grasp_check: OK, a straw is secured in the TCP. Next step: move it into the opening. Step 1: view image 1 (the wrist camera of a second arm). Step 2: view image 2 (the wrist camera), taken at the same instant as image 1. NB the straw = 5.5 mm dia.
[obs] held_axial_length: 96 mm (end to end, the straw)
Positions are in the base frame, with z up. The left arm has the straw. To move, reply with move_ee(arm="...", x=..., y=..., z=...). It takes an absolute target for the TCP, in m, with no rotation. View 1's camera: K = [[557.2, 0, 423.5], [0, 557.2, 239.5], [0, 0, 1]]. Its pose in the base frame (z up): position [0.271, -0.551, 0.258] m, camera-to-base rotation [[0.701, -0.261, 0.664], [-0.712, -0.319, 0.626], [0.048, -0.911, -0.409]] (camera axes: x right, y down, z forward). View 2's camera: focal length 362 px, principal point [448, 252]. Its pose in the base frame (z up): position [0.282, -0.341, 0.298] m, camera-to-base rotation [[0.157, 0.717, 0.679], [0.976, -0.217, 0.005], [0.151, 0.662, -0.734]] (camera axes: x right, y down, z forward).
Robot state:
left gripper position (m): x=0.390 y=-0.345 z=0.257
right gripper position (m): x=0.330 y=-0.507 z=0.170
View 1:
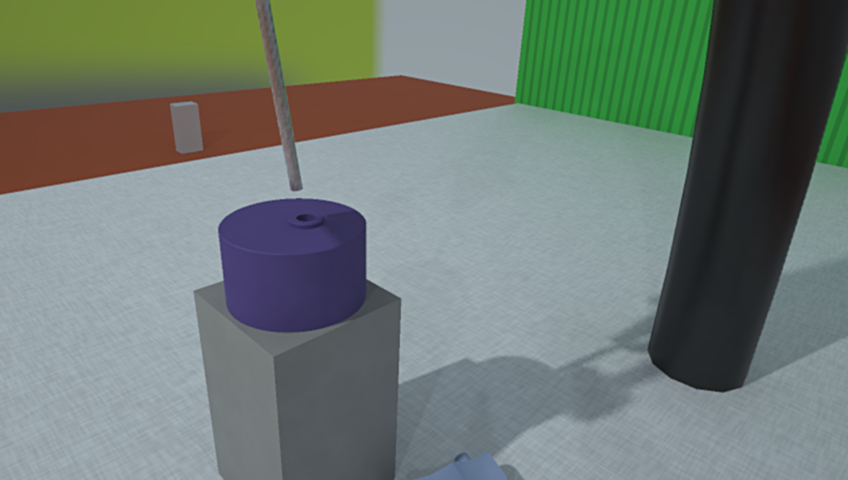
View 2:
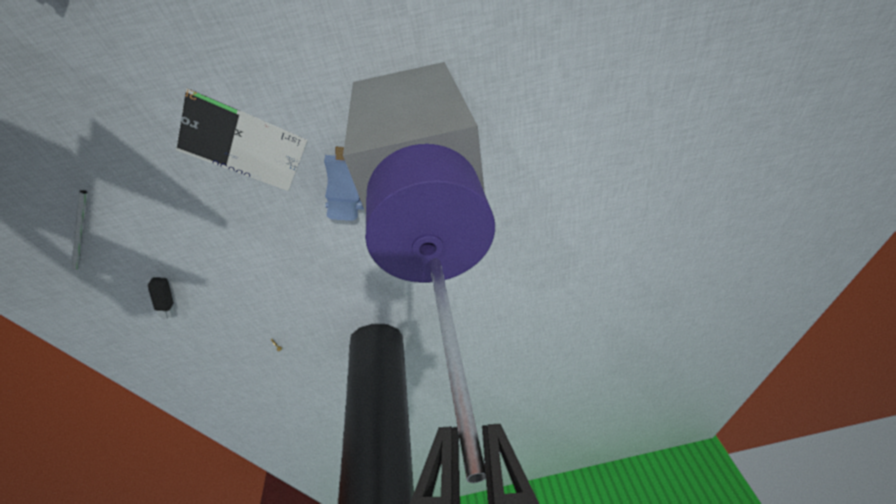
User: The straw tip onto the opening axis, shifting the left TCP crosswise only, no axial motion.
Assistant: move_ee(arm="left", x=0.393, y=-0.347, z=0.257)

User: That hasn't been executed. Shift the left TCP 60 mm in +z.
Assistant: move_ee(arm="left", x=0.390, y=-0.345, z=0.317)
